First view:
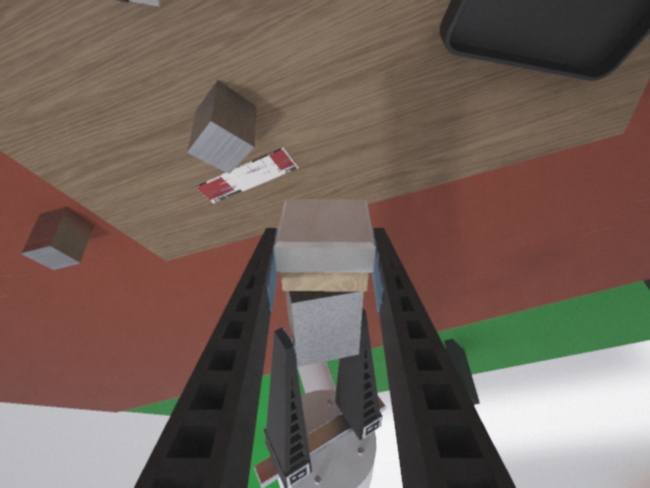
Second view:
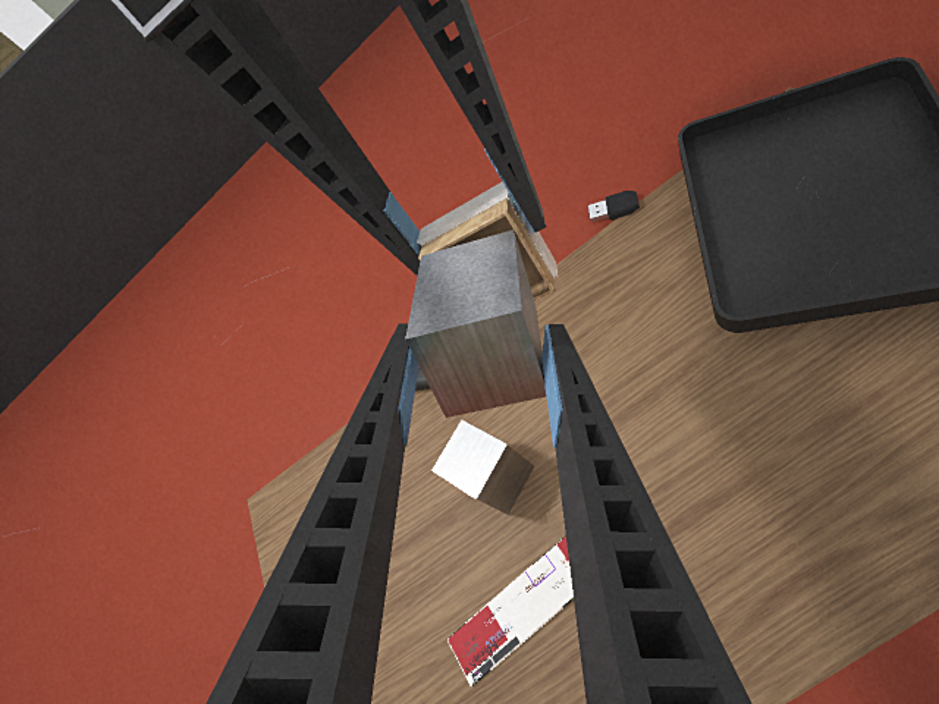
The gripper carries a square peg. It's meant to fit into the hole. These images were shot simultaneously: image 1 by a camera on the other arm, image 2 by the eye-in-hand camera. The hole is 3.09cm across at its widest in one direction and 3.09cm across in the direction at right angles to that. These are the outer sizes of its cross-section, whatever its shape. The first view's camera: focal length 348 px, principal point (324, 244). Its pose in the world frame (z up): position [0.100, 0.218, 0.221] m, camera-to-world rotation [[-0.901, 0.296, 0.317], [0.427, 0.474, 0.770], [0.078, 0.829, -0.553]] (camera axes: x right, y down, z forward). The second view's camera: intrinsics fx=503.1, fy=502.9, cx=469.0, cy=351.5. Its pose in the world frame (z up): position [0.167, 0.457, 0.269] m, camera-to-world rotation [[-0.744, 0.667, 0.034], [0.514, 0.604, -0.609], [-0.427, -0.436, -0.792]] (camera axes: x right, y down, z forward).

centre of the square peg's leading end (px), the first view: (320, 273)
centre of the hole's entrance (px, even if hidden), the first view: (325, 265)
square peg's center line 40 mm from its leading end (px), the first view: (321, 332)
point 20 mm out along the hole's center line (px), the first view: (325, 299)
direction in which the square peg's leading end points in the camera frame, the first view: [-0.01, -0.80, -0.59]
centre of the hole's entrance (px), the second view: (487, 275)
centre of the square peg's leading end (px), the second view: (480, 282)
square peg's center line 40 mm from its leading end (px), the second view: (480, 361)
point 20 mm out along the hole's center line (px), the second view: (486, 308)
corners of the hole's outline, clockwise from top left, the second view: (424, 260), (505, 215), (550, 290), (472, 326)
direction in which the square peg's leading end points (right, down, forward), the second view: [0.02, -0.64, 0.77]
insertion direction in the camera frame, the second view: [0.05, -0.62, 0.78]
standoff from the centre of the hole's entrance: 3.7 mm
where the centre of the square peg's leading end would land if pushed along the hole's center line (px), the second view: (481, 277)
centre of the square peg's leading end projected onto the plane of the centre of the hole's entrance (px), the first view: (320, 266)
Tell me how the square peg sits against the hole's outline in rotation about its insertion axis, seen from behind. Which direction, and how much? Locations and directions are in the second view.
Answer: Clockwise, 14 degrees
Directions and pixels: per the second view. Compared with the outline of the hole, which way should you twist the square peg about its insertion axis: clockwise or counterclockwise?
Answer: Twist it counterclockwise.
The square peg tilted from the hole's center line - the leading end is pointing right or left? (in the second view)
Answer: left
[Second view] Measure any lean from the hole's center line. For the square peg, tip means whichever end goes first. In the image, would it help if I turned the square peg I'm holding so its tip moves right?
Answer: Yes
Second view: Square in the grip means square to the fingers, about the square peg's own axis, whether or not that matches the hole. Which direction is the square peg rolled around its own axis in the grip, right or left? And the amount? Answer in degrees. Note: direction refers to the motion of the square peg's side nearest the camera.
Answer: left, 17°
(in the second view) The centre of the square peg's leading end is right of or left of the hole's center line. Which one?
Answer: left
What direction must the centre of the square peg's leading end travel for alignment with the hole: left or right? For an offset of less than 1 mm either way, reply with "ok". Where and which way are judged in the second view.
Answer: right
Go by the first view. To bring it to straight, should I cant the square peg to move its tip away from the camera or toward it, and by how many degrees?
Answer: Tip away from the camera, 2°
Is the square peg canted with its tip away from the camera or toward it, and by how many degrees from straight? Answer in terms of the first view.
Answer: Tip toward the camera, 2°
